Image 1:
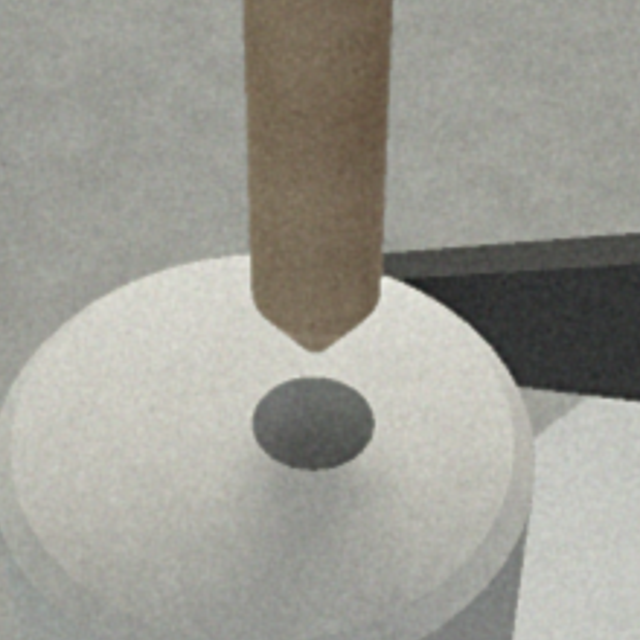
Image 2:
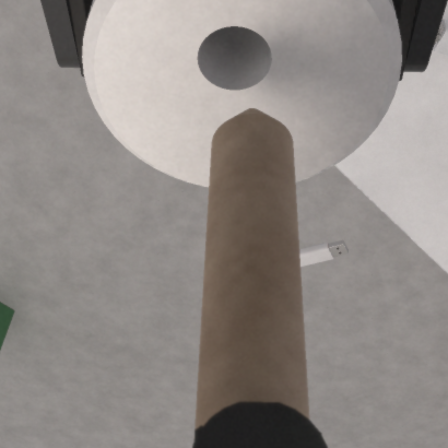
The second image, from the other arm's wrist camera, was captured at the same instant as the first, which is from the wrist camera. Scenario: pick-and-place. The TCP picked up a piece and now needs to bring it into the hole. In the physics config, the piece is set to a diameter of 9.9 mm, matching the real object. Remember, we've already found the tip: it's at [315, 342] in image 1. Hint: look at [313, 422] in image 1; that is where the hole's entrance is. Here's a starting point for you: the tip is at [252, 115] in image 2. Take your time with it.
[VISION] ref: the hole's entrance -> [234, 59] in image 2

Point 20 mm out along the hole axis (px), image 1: [314, 251]
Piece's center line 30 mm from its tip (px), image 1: [317, 37]
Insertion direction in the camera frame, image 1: [0.00, 0.71, 0.71]
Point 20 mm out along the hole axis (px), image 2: [231, 155]
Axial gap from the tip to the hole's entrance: 12.5 mm
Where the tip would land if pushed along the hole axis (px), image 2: [252, 58]
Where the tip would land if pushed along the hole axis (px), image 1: [314, 445]
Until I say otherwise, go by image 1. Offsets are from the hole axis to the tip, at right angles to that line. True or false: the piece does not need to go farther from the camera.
False
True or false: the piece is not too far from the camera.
True
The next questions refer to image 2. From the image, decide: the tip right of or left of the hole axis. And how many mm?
Right, 2.4 mm
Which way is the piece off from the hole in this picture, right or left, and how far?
Right, 2.4 mm
